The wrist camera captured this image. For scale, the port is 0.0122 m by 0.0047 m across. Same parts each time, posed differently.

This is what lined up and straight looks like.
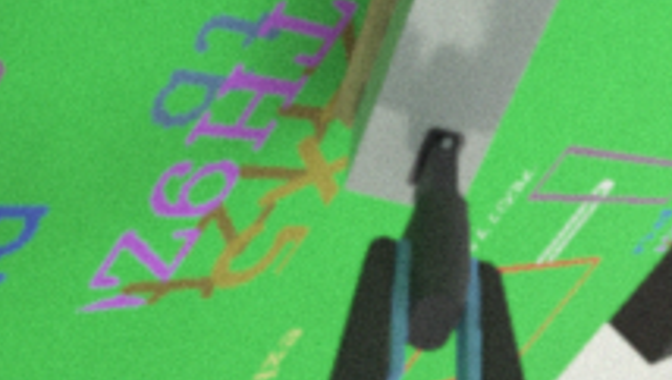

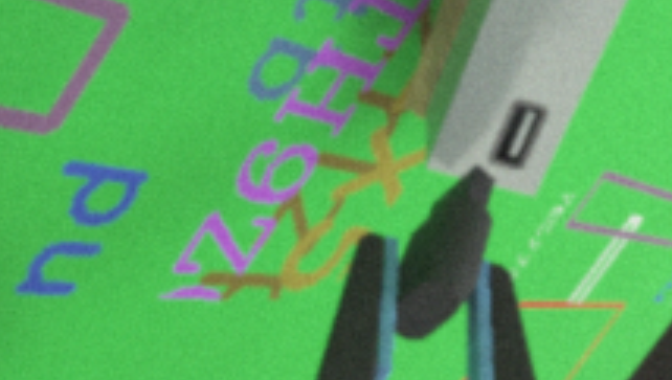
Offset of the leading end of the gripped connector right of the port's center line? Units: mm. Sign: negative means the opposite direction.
-10.5

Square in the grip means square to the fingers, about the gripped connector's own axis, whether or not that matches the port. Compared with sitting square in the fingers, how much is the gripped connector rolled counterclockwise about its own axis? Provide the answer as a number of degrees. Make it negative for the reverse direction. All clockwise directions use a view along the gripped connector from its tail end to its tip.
-22.0

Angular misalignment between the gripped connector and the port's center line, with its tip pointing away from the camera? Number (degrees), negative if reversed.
+6.2
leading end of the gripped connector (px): [464, 191]

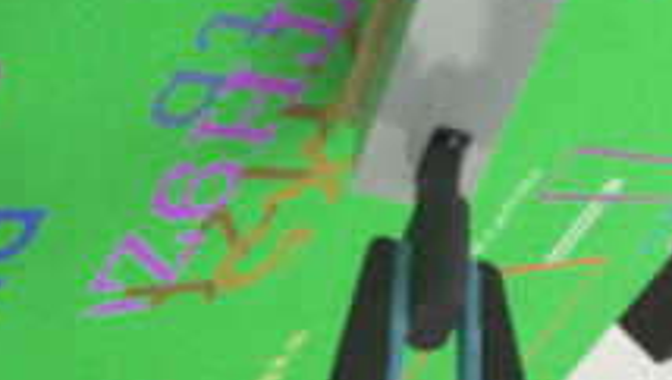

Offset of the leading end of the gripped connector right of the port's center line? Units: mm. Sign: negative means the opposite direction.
-0.7

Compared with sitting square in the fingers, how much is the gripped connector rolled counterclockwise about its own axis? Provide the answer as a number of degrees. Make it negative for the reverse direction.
+0.3

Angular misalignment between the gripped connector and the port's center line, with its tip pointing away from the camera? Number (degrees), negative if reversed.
-1.6
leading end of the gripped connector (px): [437, 170]
